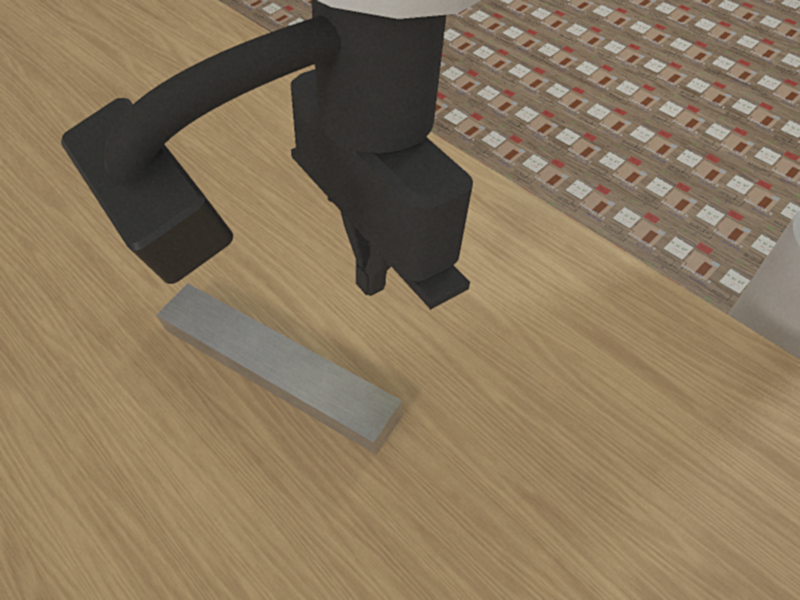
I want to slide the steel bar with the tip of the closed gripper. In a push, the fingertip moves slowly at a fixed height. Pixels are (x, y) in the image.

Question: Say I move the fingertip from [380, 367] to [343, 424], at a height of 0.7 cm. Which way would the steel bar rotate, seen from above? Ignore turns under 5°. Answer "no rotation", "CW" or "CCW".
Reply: CW
